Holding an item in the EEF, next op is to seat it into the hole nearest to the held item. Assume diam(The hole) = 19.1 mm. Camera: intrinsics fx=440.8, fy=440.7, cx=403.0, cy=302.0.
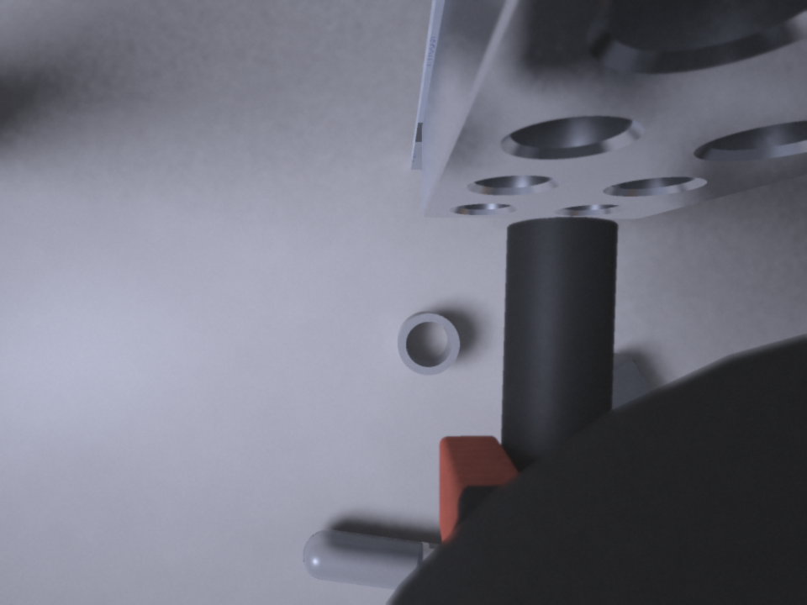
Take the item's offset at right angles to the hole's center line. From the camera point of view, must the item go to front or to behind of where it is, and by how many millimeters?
To front, 3 mm
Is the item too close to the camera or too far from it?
Too far
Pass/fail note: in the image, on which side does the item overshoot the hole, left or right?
Left
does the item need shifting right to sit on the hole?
yes
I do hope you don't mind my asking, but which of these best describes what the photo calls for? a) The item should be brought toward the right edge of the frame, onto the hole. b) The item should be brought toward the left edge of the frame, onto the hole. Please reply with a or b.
a
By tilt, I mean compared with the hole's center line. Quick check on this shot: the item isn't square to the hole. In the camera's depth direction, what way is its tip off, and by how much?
Away from the camera, 1.9°
